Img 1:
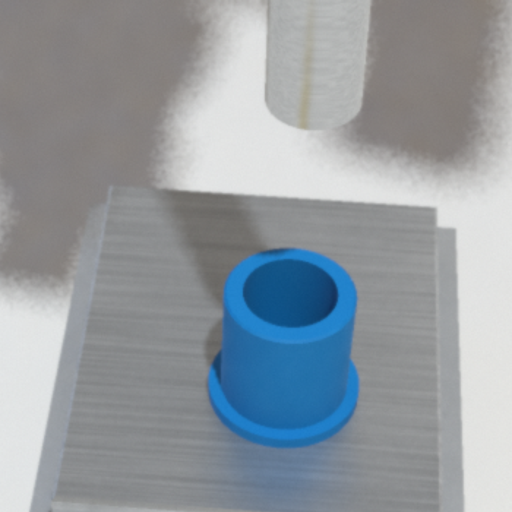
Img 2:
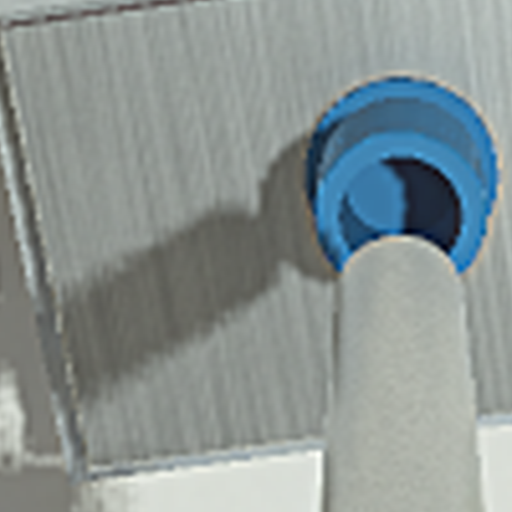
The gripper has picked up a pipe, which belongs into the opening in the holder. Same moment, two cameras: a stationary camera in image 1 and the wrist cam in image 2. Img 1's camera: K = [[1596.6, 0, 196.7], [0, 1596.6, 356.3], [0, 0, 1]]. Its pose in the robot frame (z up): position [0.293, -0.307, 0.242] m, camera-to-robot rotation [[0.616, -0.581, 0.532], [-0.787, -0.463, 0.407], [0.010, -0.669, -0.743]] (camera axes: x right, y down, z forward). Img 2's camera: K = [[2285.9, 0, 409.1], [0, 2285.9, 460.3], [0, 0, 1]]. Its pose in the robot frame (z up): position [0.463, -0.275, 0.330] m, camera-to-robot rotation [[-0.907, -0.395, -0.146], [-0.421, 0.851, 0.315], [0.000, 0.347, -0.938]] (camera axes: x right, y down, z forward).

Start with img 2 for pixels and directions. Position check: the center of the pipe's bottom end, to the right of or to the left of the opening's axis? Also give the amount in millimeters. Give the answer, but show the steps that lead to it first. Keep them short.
Leading end at (399, 297), opening at (400, 217)
Gap along the axis ≈ 37.4 mm
Pushed straight in, it lands at (400, 208)
Its miss has a component of 0.0 px right
Scale that way ≈ 8.54 px/mm
Offset = 0.0 / 8.54 = 0.0 mm
Final answer: 0.0 mm
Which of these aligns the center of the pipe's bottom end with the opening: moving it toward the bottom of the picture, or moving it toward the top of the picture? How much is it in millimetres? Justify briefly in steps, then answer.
Leading end at (399, 297), opening at (400, 217)
Gap along the axis ≈ 37.4 mm
Pushed straight in, it lands at (400, 208)
Its miss has a component of 9.0 px toward the top of the picture
Scale that way ≈ 8.33 px/mm
Offset = 9.0 / 8.33 = 1.1 mm
Final answer: 1.1 mm down
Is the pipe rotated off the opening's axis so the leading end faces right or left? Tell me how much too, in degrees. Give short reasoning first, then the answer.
Leading end at (399, 297)
50 mm back along its center line: (402, 480)
If it were straight, that would be at (396, 470)
The difference has a component of 5.1 px right
At about 12.32 px/mm, that's 5.1 / 12.32 = 0.4 mm
Its tail end leans asin(0.4 / 50) = 0° that way
Final answer: 0 degrees
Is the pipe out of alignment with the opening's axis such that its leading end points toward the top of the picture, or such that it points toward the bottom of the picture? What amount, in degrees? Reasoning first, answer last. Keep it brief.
Leading end at (399, 297)
50 mm back along its center line: (402, 480)
If it were straight, that would be at (396, 470)
The difference has a component of 9.4 px toward the bottom of the picture
At about 11.53 px/mm, that's 9.4 / 11.53 = 0.8 mm
Its tail end leans asin(0.8 / 50) = 1° that way, so its leading end points toward the top of the picture
Final answer: 1 degree up
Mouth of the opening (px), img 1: (290, 292)
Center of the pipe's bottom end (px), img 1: (313, 98)
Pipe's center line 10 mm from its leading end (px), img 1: (316, 38)
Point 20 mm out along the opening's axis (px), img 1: (298, 194)
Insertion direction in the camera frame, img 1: [-0.01, 0.67, 0.74]
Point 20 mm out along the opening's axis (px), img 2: (400, 262)
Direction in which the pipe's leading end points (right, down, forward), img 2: [-0.01, -0.36, 0.93]
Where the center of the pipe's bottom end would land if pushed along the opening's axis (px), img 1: (297, 293)
